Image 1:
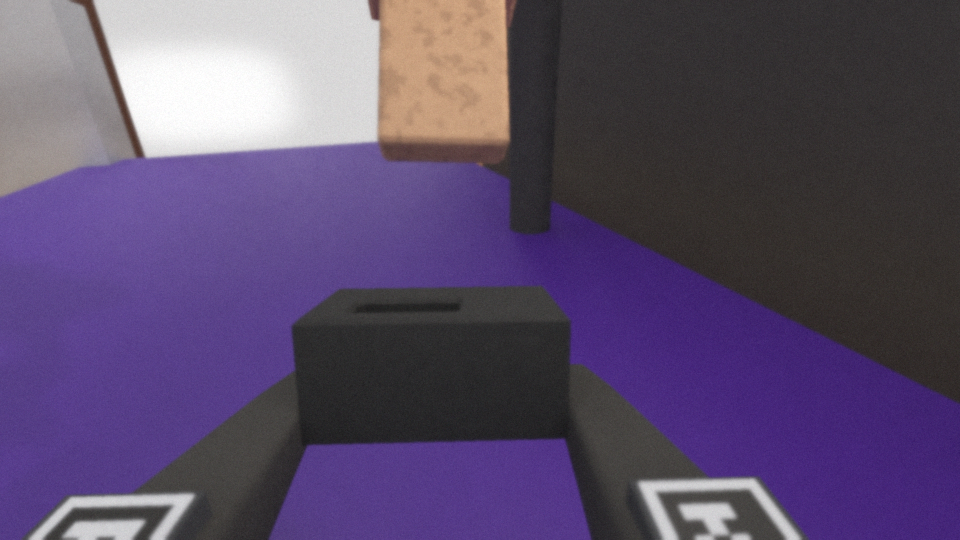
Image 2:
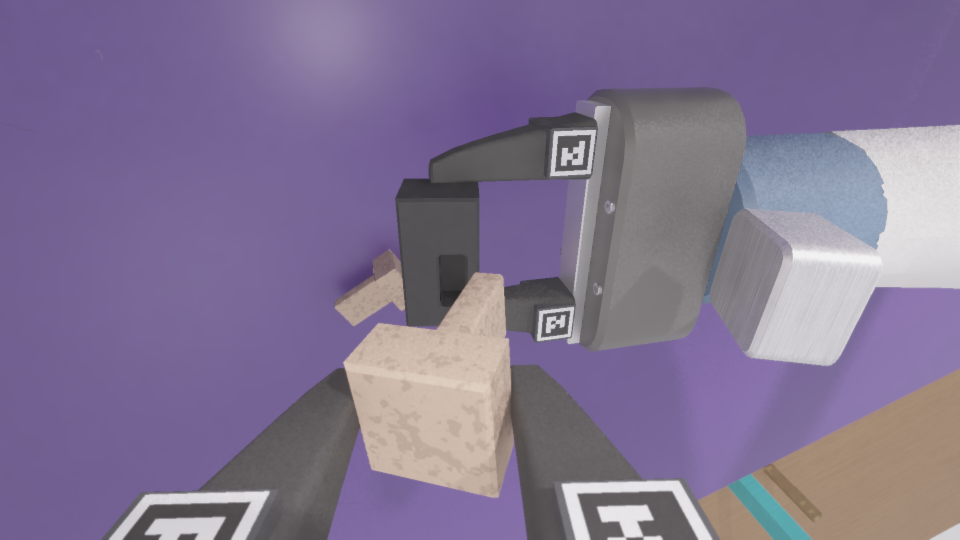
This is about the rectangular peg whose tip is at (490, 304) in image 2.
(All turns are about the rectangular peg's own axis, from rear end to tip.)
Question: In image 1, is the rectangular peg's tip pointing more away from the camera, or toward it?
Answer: Toward
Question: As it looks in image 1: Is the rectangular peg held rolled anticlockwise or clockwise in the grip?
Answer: Clockwise
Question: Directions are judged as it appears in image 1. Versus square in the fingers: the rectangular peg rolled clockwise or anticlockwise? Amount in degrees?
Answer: Clockwise, 4°
